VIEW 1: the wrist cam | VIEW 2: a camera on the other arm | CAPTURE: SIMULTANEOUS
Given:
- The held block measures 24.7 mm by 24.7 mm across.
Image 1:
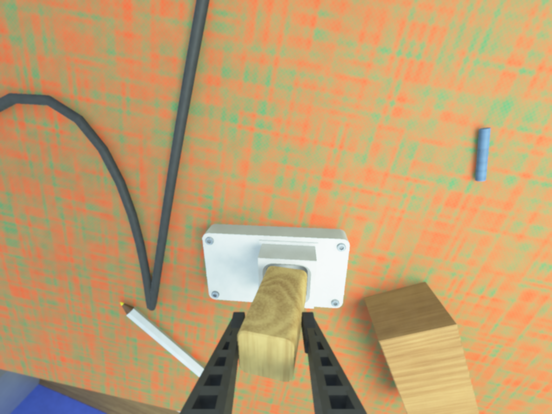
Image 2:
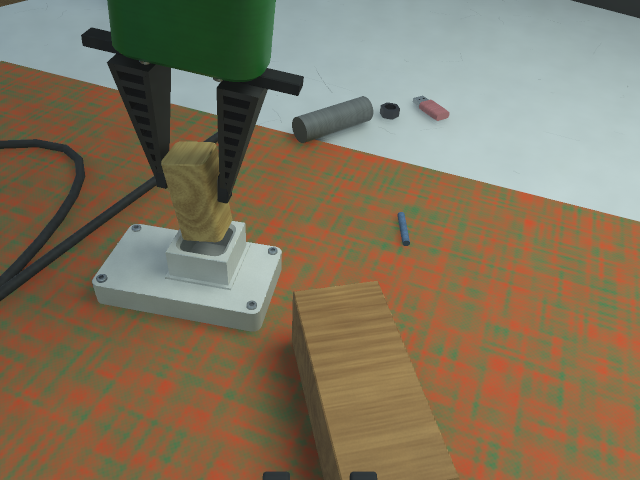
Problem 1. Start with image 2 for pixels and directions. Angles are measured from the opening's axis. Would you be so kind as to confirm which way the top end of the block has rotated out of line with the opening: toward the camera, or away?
Away

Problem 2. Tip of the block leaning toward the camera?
Yes
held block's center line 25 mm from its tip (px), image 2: [199, 193]
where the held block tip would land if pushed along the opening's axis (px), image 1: [286, 280]
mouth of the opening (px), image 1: [286, 284]

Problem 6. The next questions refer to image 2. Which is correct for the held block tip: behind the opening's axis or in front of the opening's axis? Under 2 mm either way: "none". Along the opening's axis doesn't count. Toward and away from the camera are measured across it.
behind

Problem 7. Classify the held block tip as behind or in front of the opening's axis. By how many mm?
3 mm behind
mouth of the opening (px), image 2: [206, 236]
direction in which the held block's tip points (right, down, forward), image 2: [0.08, 0.78, 0.62]
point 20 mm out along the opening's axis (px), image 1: [284, 307]
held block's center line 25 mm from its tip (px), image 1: [278, 313]

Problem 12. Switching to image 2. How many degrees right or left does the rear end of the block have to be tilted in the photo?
6° right.

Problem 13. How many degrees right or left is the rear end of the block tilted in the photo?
6° left.
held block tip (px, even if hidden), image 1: [286, 284]
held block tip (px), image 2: [208, 229]
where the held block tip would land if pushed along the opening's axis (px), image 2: [208, 233]
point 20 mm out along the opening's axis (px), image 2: [203, 210]

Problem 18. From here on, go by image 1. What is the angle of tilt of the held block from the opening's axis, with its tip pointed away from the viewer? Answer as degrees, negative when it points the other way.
1
